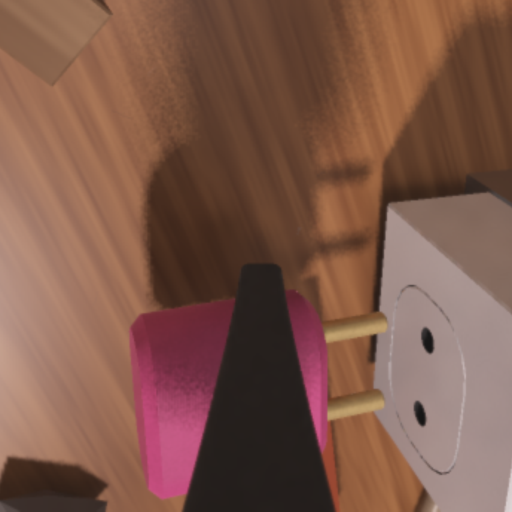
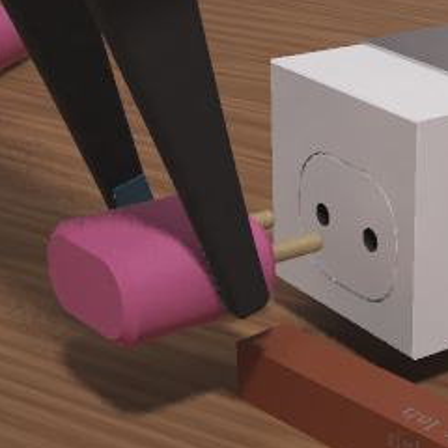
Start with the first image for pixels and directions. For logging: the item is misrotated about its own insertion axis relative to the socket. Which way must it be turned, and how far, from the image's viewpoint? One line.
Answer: clockwise 2 degrees

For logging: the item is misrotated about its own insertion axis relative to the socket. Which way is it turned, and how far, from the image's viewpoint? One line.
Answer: counterclockwise 2 degrees

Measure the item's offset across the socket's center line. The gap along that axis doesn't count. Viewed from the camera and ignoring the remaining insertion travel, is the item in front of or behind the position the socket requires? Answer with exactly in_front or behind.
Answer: in_front

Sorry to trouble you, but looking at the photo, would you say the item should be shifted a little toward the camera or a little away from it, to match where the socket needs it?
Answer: away

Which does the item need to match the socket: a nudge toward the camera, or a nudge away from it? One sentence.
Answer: It needs a nudge away from the camera.

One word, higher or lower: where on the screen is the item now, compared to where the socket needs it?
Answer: higher

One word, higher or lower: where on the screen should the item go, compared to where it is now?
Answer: lower
